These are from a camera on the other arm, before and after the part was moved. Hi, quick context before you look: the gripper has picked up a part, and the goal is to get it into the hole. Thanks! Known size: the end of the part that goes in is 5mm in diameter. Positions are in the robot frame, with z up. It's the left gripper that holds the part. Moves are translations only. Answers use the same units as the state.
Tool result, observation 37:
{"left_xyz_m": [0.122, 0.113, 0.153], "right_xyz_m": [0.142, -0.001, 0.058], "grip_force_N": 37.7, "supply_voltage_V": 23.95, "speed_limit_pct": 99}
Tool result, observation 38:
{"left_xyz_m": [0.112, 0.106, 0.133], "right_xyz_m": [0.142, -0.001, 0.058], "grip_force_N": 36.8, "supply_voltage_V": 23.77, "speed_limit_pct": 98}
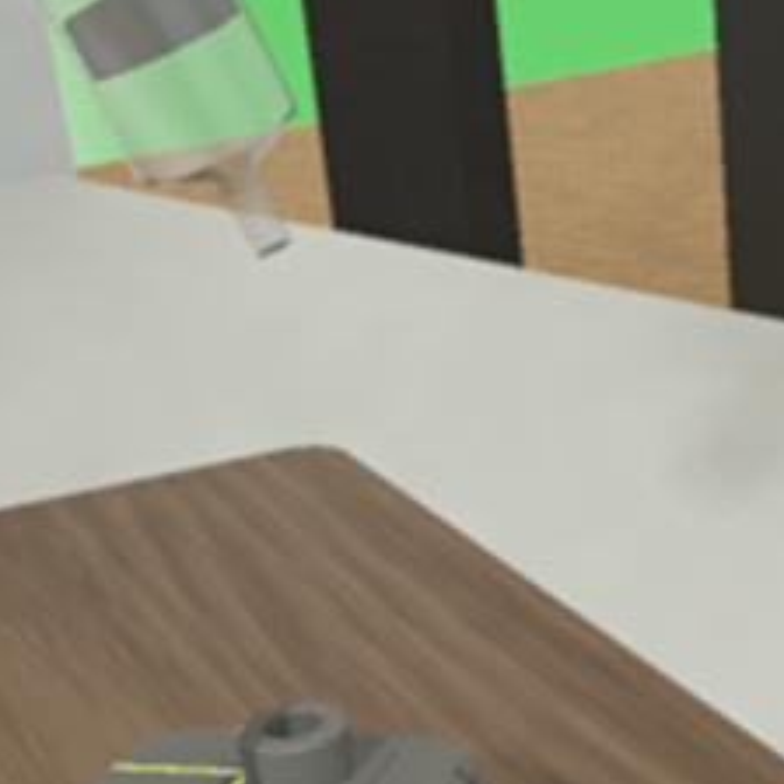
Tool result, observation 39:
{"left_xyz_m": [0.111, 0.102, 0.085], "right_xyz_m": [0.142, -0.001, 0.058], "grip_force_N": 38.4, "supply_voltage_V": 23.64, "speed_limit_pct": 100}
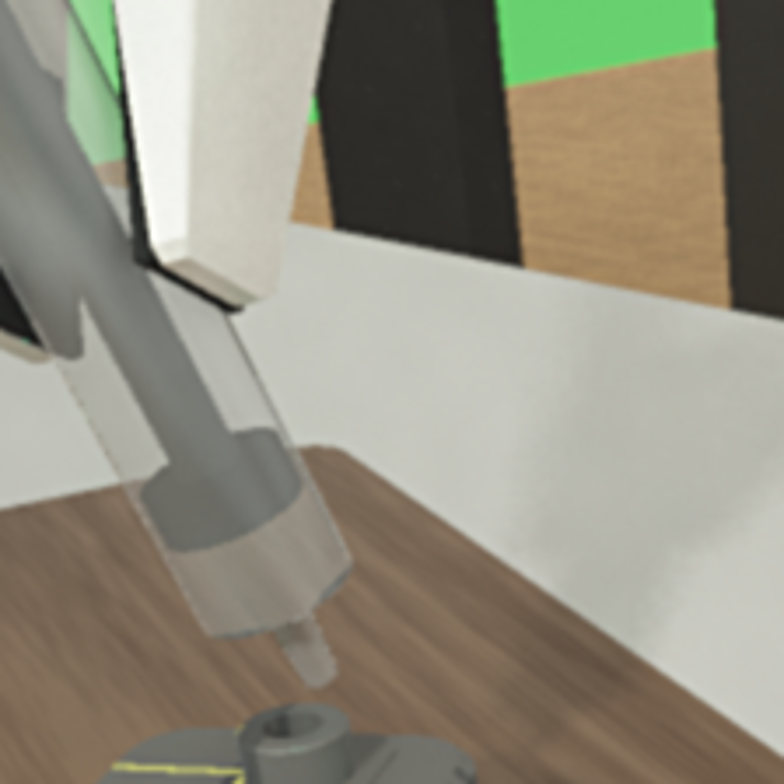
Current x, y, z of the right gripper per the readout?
[0.142, -0.001, 0.058]

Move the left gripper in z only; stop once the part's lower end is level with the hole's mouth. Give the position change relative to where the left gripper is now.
[0.000, 0.000, -0.006]

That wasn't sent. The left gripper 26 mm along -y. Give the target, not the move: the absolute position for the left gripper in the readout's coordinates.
[0.111, 0.076, 0.085]
